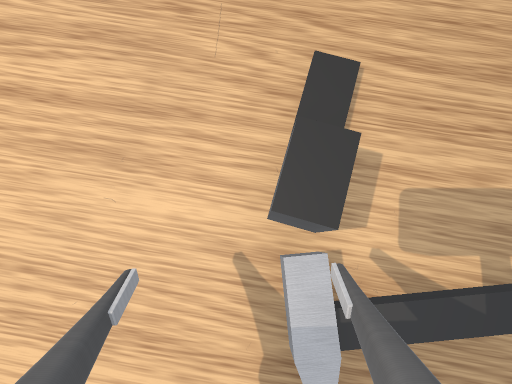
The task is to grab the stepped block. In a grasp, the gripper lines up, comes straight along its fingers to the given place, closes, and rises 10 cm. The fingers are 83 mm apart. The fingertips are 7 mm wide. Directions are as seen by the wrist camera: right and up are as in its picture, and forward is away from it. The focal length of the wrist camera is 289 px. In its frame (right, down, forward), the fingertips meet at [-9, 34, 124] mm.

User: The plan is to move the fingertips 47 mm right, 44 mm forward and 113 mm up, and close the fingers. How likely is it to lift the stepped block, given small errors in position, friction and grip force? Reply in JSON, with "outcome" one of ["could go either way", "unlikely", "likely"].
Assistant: {"outcome": "unlikely"}

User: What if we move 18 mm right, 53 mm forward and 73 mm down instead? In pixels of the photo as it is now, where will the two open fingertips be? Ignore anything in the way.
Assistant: [202, 367] and [337, 363]
